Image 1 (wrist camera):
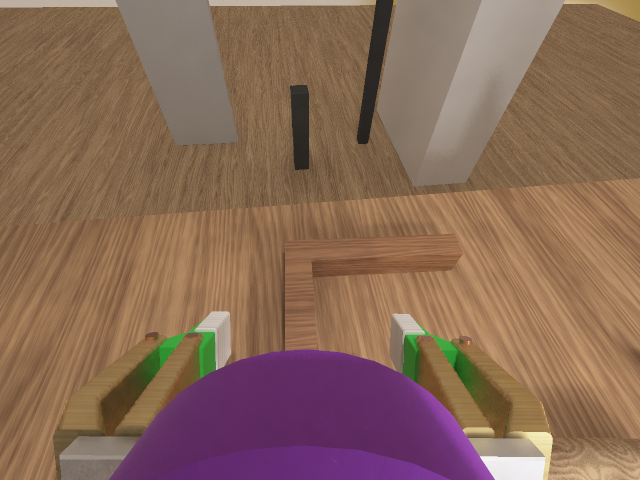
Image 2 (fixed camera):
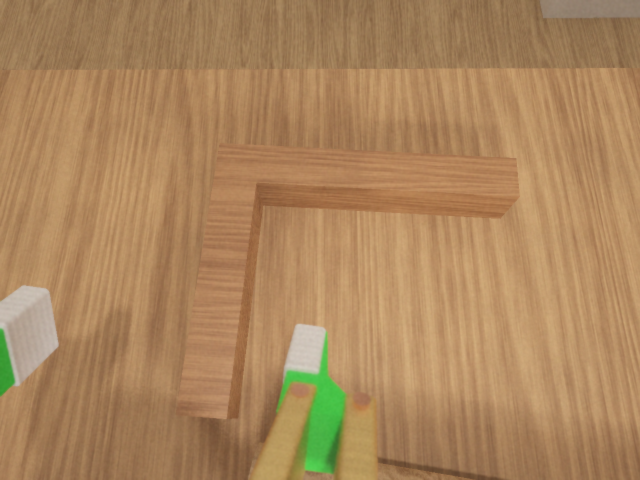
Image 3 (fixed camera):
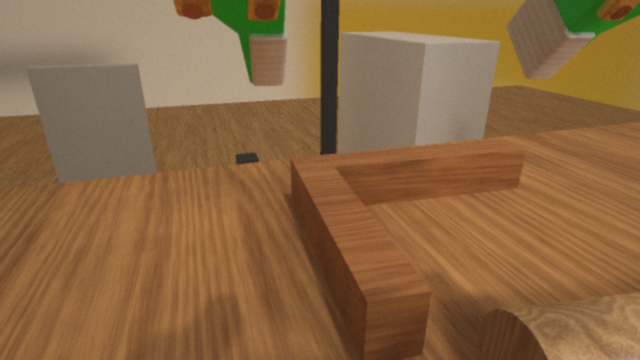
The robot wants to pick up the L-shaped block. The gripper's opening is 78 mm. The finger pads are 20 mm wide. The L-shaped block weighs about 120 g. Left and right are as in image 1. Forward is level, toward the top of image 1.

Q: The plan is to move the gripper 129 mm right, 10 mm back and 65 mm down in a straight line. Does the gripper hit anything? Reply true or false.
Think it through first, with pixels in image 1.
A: Path of the gripper's tip: [310, 334] to [507, 387]
Height above the table: 105 mm to 40 mm
Nothing is in the way.
Answer: false
